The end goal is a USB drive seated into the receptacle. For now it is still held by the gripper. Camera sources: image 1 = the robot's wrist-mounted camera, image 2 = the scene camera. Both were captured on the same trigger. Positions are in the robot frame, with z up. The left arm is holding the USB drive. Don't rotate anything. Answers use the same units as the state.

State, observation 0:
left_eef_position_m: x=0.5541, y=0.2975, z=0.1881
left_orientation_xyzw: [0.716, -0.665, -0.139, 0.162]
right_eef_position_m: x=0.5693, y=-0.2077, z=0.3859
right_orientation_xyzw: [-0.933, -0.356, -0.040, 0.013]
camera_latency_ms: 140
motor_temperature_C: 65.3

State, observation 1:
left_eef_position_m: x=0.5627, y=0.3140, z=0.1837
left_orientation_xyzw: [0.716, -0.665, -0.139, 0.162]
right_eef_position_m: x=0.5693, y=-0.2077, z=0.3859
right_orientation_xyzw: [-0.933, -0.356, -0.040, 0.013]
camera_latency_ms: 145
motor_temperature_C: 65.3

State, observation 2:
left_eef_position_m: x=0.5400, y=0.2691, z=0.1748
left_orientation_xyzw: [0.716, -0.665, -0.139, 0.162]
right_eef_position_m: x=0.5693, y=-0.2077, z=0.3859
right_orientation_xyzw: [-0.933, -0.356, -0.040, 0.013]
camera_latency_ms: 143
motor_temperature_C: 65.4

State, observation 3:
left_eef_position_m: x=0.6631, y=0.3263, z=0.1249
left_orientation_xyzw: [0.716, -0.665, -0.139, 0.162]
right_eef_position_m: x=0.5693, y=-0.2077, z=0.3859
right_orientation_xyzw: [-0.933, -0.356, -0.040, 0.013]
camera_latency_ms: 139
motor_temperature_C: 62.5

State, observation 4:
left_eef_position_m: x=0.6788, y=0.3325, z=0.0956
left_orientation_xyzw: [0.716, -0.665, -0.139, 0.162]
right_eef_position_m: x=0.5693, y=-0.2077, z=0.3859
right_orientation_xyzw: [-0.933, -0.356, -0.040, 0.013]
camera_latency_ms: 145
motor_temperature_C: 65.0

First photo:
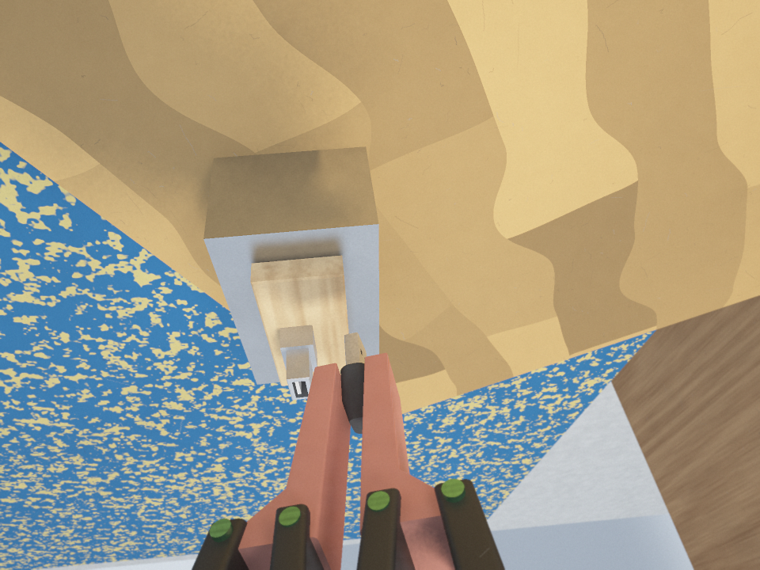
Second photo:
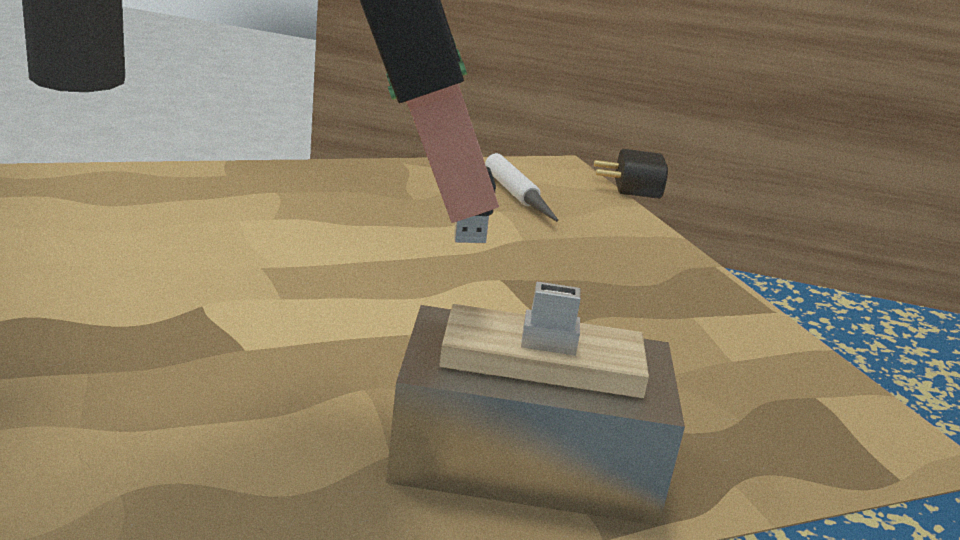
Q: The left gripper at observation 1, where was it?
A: x=0.5627, y=0.3140, z=0.1837

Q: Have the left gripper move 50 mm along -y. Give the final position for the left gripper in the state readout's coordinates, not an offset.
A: x=0.6788, y=0.2825, z=0.0956
